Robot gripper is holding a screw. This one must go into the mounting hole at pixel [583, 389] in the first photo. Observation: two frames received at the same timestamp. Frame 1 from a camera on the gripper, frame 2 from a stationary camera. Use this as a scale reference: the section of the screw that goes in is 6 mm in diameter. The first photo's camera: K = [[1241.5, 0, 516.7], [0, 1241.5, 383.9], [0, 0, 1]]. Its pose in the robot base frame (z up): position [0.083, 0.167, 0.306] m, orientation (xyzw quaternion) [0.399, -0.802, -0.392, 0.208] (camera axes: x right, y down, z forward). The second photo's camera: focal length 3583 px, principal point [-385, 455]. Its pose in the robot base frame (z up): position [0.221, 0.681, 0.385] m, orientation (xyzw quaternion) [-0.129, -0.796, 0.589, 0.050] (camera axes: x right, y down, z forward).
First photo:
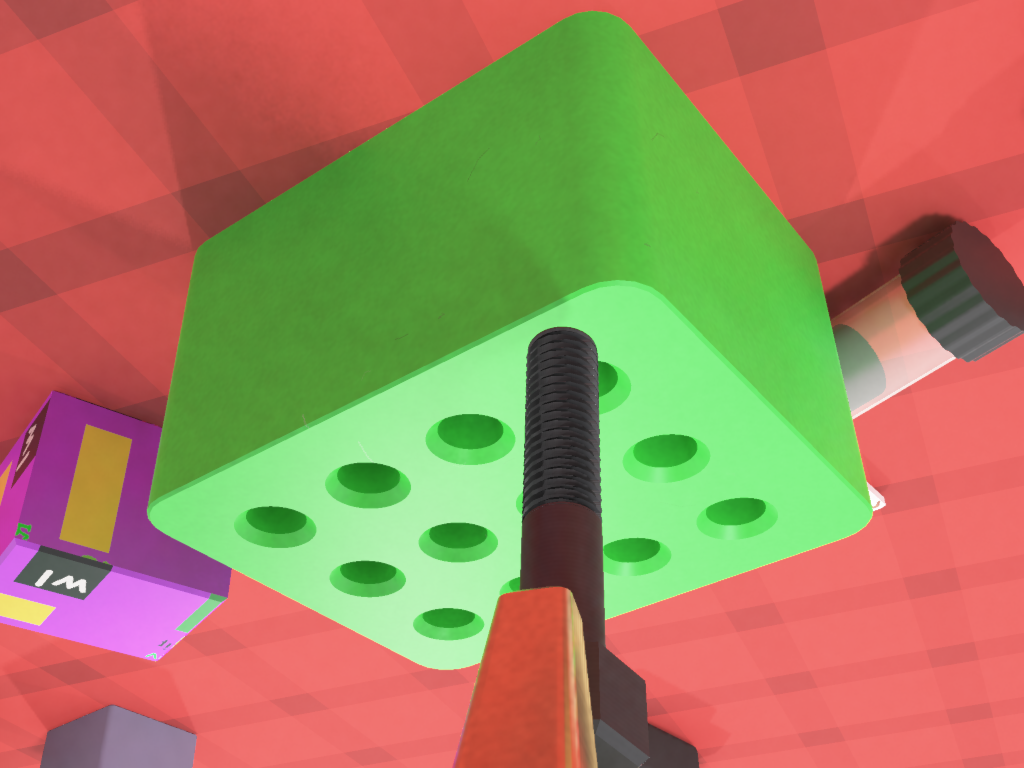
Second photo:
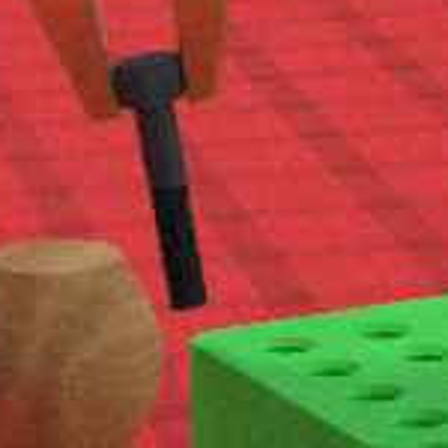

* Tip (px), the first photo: [562, 350]
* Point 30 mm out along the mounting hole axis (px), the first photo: [603, 688]
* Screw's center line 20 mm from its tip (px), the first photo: [561, 543]
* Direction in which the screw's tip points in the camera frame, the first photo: [0.03, -0.70, 0.71]
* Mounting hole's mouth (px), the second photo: [287, 344]
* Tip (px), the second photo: [189, 304]
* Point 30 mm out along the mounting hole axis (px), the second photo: [284, 144]
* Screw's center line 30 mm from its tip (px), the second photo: [154, 108]
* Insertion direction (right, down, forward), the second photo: [0.07, 0.95, 0.30]
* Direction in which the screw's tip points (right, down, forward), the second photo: [0.22, 0.93, 0.29]
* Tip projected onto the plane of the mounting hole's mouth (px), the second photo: [190, 346]
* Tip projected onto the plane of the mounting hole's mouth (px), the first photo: [559, 292]
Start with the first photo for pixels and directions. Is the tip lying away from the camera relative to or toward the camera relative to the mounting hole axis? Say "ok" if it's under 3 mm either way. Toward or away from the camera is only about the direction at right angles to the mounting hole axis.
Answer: Toward
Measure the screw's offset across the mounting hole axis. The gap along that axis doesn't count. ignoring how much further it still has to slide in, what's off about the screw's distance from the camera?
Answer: it's too close
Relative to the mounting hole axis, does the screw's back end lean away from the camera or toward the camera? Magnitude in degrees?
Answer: Toward, 8 deg
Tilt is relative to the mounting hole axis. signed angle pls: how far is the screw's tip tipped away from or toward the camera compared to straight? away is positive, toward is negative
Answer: +8°
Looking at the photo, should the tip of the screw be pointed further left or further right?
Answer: It should be pointed further left.
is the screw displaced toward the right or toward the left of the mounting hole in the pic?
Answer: toward the left
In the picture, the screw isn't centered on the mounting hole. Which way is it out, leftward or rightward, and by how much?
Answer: Leftward, 1.7 mm
